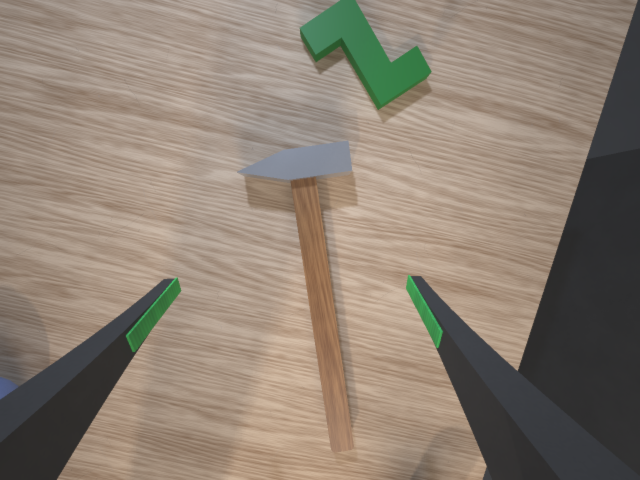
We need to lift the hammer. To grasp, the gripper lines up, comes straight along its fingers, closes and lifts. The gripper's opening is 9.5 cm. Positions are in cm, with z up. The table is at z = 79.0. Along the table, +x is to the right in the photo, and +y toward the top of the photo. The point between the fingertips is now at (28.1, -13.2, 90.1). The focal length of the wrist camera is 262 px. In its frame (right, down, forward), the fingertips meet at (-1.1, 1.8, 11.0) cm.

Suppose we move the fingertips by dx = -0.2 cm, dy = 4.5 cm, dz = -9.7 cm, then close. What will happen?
It's held firmly, and lifts cleanly.

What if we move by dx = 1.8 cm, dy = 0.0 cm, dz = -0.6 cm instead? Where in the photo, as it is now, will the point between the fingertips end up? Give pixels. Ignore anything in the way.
(335, 279)

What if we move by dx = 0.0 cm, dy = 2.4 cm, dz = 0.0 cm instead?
(293, 225)
